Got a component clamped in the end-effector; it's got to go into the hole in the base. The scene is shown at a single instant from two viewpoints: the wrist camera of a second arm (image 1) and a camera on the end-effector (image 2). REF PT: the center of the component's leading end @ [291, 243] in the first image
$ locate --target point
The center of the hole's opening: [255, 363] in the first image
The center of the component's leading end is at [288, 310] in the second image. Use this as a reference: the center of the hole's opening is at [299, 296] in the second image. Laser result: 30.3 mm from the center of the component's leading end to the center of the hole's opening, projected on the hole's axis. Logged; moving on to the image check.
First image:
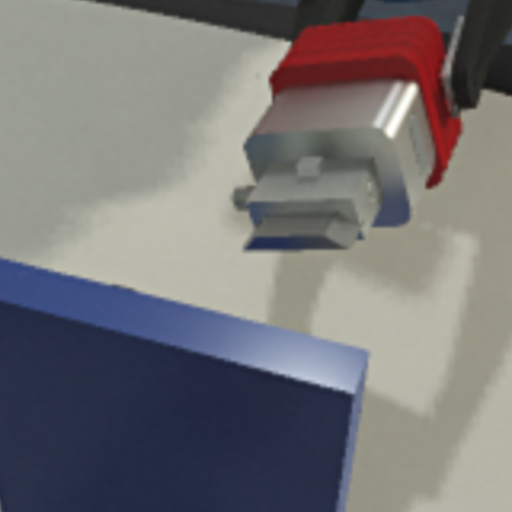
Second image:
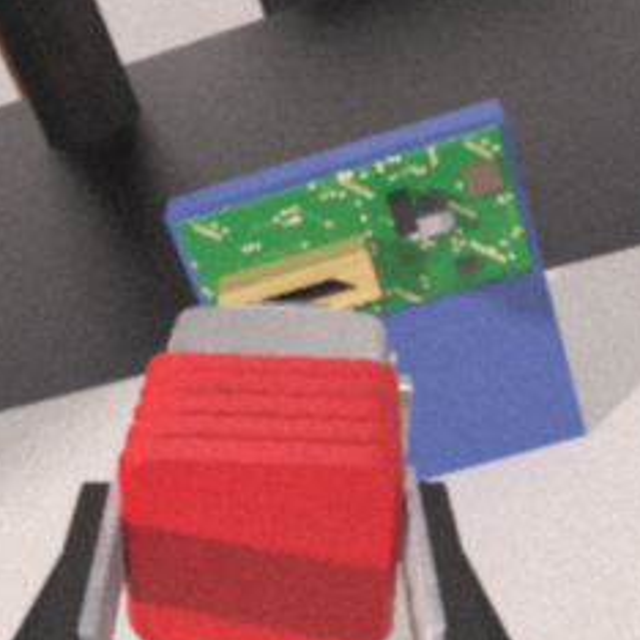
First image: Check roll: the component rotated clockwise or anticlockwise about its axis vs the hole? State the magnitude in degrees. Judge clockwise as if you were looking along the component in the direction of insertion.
Clockwise, 20 degrees
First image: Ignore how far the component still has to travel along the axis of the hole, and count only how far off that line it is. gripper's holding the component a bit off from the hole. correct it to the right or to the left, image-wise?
to the right
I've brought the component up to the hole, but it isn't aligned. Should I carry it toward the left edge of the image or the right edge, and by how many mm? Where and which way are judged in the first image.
The right edge, 4 mm
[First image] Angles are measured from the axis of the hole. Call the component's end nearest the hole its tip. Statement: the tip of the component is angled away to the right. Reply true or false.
false
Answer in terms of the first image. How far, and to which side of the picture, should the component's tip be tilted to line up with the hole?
3° to the right
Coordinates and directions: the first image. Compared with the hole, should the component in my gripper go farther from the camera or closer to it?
It should go farther from the camera.
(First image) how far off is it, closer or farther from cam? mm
closer, 11 mm
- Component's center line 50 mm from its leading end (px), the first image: [351, 136]
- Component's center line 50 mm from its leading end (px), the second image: [273, 440]
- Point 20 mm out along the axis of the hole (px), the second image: [299, 334]
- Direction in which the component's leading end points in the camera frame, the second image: [0.00, -0.45, 0.90]
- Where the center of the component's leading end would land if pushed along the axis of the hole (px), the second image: [289, 254]
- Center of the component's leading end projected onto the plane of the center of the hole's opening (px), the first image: [251, 326]
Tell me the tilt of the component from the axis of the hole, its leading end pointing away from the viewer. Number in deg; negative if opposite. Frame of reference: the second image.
-1
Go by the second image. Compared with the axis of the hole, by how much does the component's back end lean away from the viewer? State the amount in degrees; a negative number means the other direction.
+1
